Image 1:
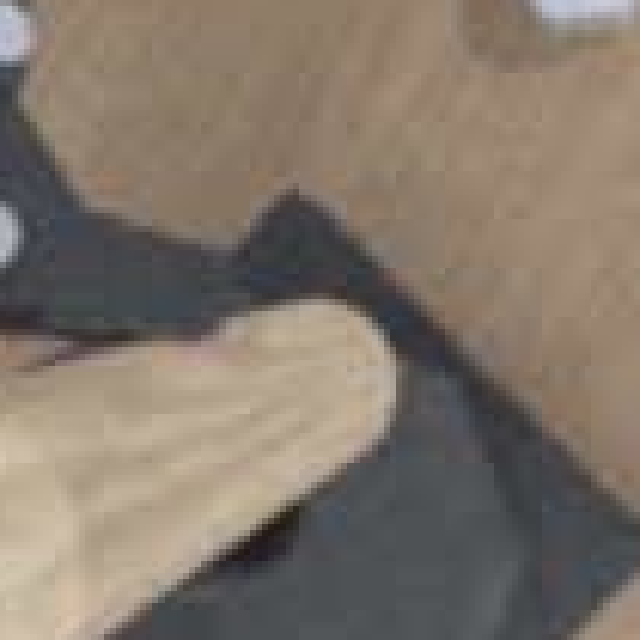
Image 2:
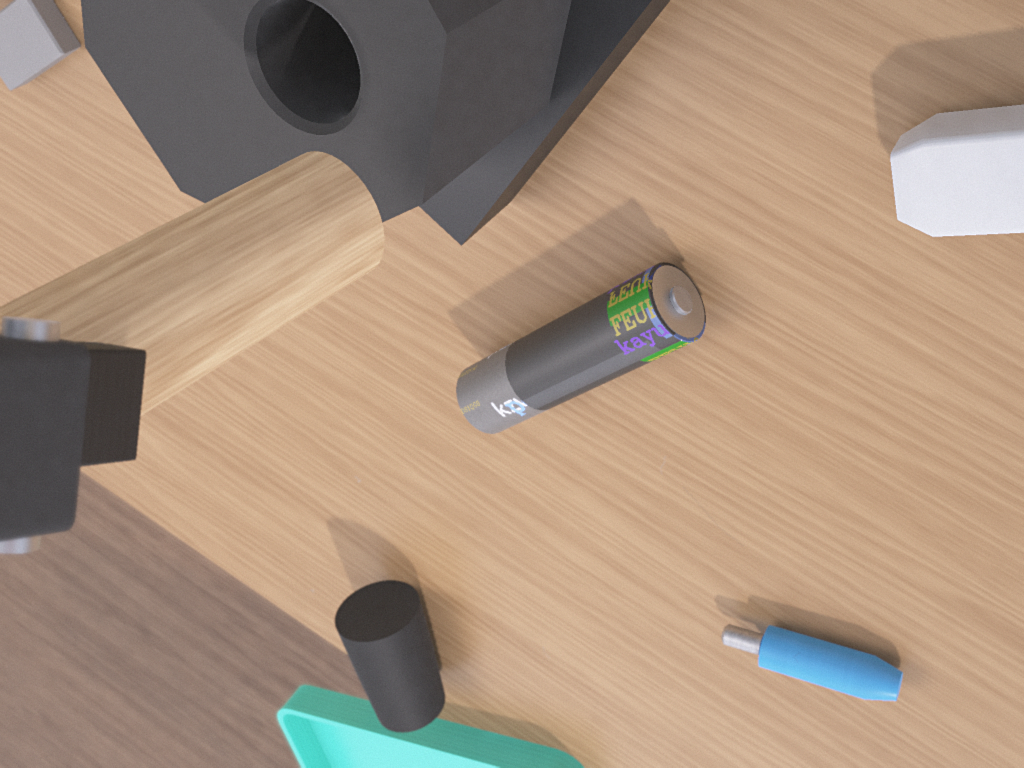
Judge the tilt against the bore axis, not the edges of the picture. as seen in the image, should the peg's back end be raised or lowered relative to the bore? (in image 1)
it should be raised.
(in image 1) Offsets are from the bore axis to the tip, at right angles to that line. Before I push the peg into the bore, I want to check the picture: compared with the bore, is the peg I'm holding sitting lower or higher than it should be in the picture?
higher
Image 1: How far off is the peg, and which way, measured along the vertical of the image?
14.3 mm toward the top
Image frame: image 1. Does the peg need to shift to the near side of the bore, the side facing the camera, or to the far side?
far
